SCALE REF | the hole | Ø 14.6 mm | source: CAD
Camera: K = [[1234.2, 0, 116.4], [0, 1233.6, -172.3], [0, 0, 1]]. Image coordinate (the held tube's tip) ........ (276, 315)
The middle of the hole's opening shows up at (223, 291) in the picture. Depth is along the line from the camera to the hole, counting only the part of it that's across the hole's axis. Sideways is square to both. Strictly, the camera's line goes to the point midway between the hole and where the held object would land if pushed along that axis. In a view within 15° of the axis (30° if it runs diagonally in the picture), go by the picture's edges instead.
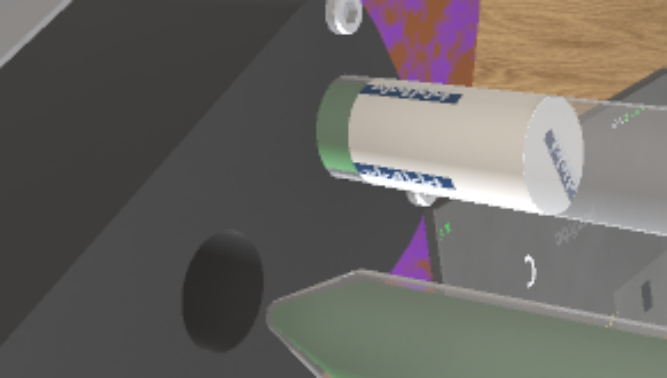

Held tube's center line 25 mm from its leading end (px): (454, 358)
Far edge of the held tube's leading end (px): (285, 318)
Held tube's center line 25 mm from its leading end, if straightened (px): (460, 370)
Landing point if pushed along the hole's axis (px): (224, 300)
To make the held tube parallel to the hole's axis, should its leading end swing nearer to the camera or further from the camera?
Nearer
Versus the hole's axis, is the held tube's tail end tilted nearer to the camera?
Yes
